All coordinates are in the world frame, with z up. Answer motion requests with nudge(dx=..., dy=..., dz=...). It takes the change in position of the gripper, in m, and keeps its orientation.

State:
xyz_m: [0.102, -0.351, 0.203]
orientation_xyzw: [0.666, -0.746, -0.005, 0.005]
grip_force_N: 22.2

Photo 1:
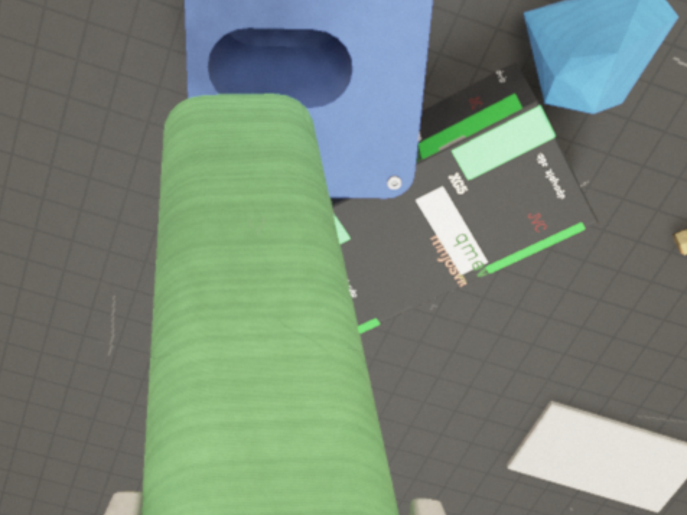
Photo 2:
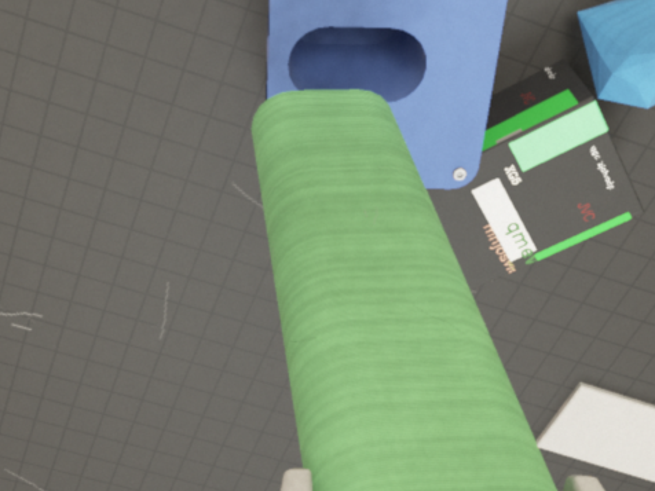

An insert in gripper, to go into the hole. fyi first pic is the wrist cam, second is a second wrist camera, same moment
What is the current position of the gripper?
[0.102, -0.351, 0.203]
